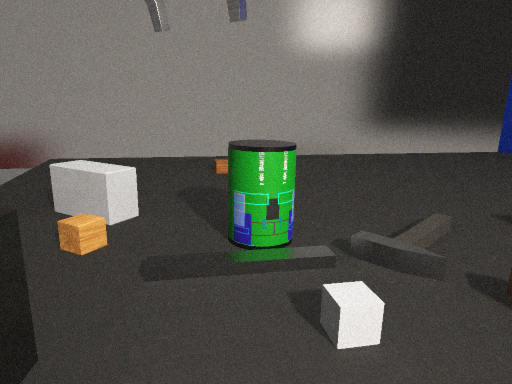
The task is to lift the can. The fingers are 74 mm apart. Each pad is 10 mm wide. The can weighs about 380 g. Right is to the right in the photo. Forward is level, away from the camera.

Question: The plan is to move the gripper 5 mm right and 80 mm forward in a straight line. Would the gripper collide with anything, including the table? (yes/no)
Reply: no
